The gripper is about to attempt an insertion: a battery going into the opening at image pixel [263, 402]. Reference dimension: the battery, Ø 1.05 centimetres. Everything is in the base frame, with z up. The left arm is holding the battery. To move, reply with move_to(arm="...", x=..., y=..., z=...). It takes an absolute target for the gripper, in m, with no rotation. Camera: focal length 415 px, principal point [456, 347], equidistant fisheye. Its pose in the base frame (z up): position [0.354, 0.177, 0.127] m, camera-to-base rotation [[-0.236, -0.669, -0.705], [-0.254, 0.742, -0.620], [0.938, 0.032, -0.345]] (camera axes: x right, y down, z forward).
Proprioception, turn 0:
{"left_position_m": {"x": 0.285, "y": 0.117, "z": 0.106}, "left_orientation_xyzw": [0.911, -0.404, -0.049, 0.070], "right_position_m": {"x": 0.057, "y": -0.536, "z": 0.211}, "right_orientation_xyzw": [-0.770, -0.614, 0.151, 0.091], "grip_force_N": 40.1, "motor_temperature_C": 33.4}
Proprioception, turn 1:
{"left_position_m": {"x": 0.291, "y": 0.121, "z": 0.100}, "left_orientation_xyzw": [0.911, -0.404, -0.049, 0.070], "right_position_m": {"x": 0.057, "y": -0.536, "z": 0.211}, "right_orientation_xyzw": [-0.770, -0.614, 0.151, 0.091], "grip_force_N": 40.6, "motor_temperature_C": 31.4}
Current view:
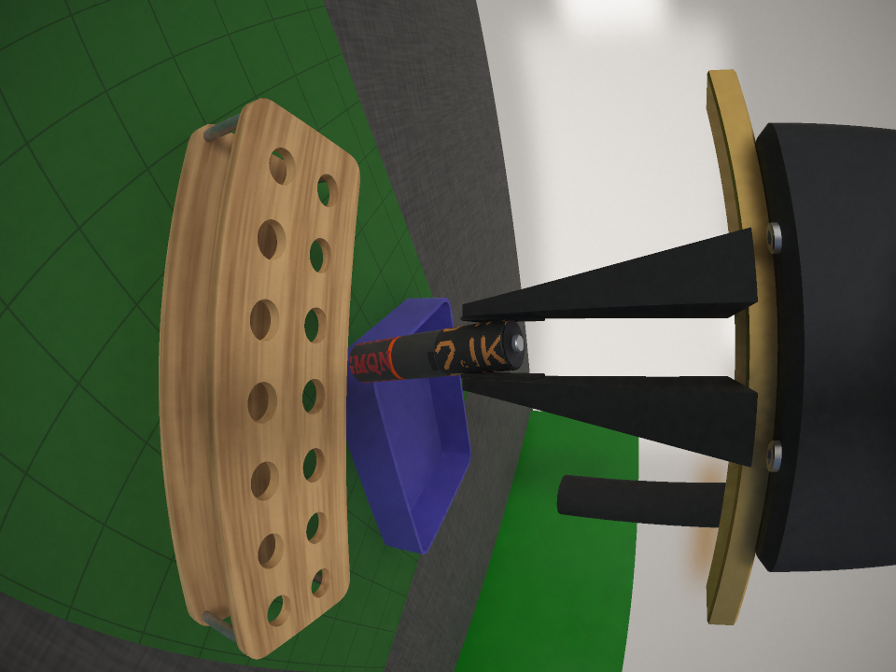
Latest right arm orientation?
[-0.770, -0.614, 0.151, 0.091]
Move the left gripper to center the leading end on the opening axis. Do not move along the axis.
move_to(arm="left", x=0.284, y=0.134, z=0.100)
